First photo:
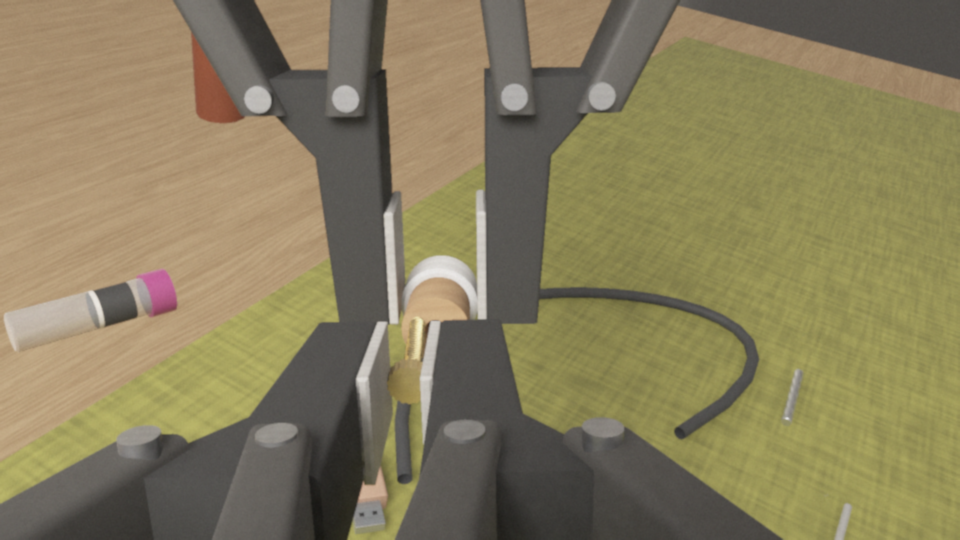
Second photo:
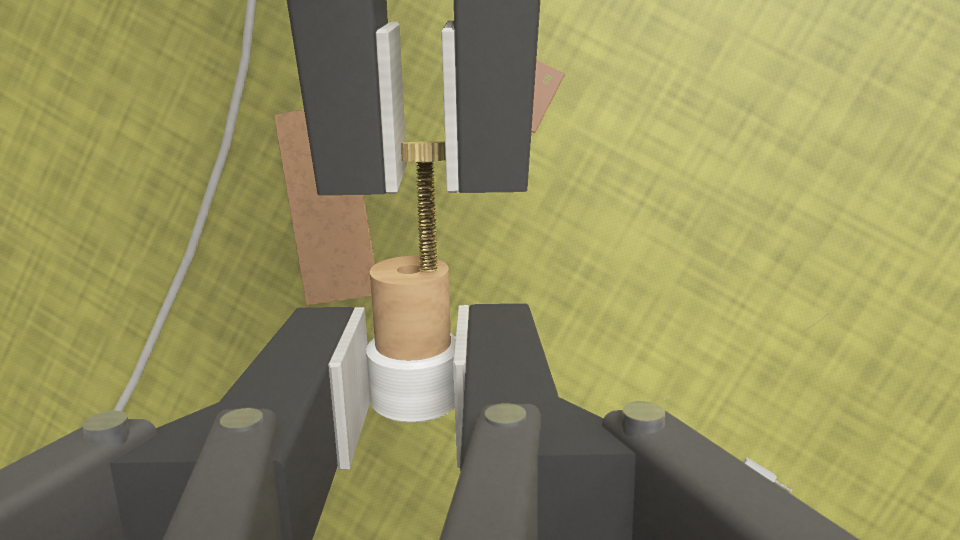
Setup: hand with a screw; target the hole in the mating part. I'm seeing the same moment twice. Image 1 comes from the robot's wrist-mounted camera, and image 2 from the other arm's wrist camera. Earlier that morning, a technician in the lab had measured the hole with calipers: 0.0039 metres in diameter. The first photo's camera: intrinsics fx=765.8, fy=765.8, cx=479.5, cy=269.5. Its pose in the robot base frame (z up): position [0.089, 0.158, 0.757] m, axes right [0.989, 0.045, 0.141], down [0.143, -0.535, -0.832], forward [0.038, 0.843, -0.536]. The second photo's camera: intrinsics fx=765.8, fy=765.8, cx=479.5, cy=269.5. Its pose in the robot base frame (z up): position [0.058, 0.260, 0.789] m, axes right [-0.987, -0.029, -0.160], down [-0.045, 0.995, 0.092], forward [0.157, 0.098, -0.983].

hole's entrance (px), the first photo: (435, 329)
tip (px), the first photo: (417, 323)
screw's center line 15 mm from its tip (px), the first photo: (411, 368)
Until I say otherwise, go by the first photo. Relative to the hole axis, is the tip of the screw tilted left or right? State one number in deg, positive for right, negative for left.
-2
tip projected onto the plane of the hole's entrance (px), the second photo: (428, 272)
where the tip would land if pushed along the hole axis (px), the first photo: (417, 322)
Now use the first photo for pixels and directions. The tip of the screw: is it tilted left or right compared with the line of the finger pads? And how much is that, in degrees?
0°
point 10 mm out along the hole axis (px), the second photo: (406, 209)
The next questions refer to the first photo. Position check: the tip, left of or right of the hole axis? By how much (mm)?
left, 3.4 mm
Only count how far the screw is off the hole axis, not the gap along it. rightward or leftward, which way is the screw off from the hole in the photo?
leftward
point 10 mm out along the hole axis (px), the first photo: (431, 350)
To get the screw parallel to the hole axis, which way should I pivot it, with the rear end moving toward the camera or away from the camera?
toward
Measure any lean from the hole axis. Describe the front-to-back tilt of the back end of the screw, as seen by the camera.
Leaning away from the camera
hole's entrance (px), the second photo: (409, 269)
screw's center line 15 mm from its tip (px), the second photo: (425, 174)
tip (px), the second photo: (428, 270)
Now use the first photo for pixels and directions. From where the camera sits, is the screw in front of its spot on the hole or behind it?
in front
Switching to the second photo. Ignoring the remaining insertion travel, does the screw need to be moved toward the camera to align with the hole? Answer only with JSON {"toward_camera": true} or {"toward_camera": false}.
{"toward_camera": false}
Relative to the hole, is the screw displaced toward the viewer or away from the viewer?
Toward the viewer
